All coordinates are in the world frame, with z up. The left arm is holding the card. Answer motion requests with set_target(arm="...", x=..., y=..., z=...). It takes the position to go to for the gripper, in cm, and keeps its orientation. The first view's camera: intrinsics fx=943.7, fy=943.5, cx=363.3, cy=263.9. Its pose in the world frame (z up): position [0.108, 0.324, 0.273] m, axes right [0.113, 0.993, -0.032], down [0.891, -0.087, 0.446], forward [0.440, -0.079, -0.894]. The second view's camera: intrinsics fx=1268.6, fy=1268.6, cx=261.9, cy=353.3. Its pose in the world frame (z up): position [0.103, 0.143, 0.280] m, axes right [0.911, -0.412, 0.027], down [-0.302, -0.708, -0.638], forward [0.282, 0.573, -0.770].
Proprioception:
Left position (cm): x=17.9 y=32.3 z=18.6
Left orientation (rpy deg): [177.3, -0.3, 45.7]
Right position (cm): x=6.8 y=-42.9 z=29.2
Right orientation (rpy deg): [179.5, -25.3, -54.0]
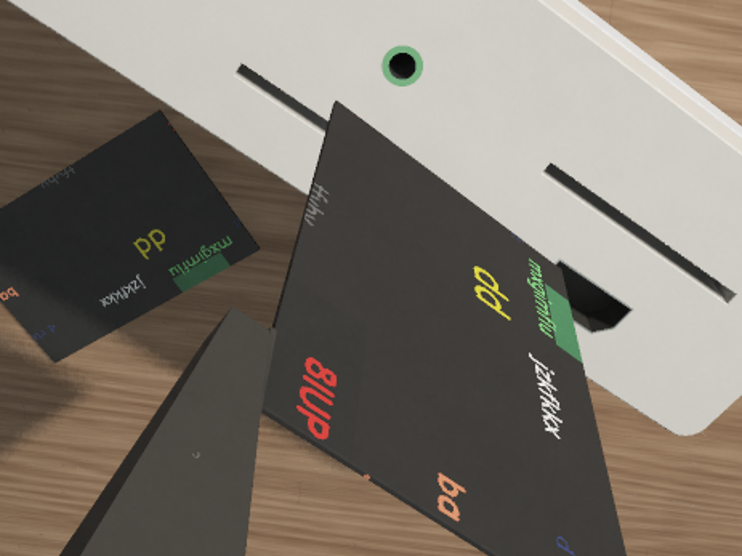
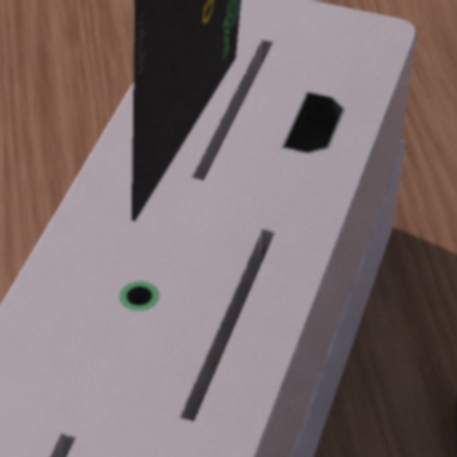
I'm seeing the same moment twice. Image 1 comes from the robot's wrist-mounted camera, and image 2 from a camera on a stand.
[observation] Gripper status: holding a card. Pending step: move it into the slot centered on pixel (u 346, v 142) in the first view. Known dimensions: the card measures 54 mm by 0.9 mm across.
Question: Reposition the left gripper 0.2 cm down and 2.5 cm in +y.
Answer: set_target(arm="left", x=17.9, y=34.8, z=18.4)
